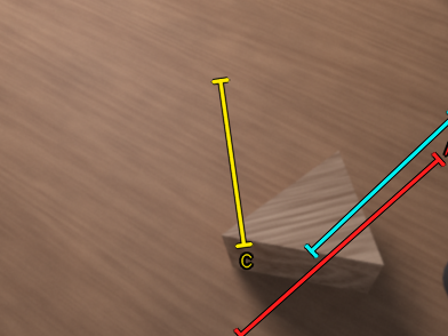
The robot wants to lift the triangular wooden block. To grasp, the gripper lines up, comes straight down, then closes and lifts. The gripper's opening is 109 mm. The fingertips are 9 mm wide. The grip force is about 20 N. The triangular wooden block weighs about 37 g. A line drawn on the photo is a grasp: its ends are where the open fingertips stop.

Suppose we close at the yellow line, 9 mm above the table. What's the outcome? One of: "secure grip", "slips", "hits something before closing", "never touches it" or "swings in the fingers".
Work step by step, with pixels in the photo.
Open fingertips: (220, 80) and (243, 245)
Way in: a finger hits the triangular wooden block at (245, 218).
Answer: hits something before closing
